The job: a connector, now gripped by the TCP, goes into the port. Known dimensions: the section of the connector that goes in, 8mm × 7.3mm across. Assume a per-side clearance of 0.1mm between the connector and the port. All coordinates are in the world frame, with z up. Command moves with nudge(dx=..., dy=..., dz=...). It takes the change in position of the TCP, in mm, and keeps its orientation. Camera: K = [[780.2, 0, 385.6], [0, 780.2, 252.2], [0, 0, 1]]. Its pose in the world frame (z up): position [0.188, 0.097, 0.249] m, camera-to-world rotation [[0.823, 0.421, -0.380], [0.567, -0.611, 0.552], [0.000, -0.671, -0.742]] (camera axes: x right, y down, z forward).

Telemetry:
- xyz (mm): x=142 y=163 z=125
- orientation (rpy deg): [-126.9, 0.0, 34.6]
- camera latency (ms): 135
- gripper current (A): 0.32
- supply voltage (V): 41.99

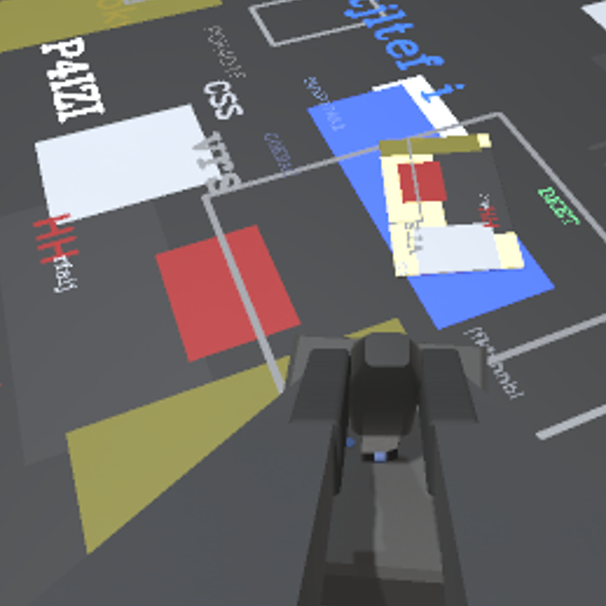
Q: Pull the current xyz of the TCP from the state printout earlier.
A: x=142 y=163 z=125

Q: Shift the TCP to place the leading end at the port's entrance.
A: nudge(dx=0, dy=1, dz=-6)
